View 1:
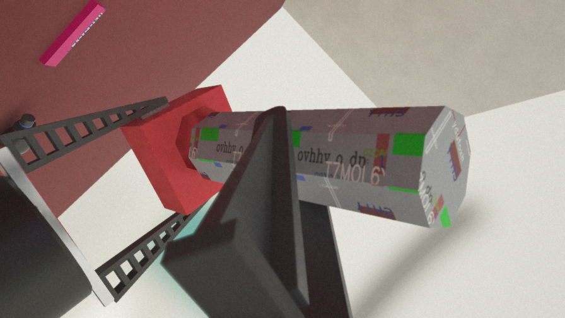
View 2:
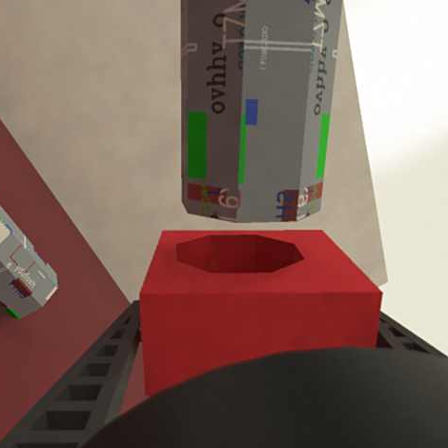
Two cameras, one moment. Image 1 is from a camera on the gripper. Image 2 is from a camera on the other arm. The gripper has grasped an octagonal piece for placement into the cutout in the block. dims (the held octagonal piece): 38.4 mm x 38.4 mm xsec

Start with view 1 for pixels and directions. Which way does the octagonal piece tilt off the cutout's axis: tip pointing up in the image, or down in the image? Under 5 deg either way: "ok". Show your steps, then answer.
Tip at (219, 147)
50 mm back along its center line: (277, 152)
If it were straight, that would be at (278, 150)
The difference has a component of 2.7 px down in the image
At about 2.05 px/mm, that's 2.7 / 2.05 = 1.3 mm
Its tail end leans asin(1.3 / 50) = 1° that way, so its tip points up in the image
Answer: ok
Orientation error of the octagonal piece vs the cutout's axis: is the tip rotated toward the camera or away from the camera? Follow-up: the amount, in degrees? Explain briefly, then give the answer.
If it were straight, the octagonal piece would be seen about 34° from end-on
It's seen about 34° from end-on
Its tail end leans 34 - 34 = 0°
Answer: 0 deg
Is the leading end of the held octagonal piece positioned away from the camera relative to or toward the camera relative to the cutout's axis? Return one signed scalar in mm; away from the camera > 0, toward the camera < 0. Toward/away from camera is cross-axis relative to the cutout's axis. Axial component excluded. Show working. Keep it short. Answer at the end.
View 1: tip at (219, 147), cutout at (206, 140)
View 2: tip at (248, 205), cutout at (237, 251)
Let g be the gap along the axis, d the offset away from view 1's camera, and s the offset downward in view 1
s ≈ 3.9 mm
In view 1 it looks 7.3 mm out along the axis: 0.54 g + 0.84 d - 0.01 s = 7.3
In view 2 it looks 13.5 mm out along the axis: 0.95 g + 0.27 d - 0.13 s = 13.5
Solving: g = 15.0 mm, d = -0.9 mm
Answer: -0.9
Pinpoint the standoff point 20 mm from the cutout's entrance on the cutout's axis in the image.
(225, 140)
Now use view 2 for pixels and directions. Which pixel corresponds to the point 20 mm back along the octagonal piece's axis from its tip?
(252, 135)
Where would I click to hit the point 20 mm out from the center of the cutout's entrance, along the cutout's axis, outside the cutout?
(238, 187)
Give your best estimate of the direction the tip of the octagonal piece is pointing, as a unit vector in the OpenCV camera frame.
[-0.02, 0.94, 0.35]
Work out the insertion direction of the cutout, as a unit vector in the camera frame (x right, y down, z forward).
[0.00, 0.94, 0.33]
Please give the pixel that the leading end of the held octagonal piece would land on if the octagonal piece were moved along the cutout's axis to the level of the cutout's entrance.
(247, 253)
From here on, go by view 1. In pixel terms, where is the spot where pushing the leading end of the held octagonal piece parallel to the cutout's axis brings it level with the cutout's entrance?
(205, 146)
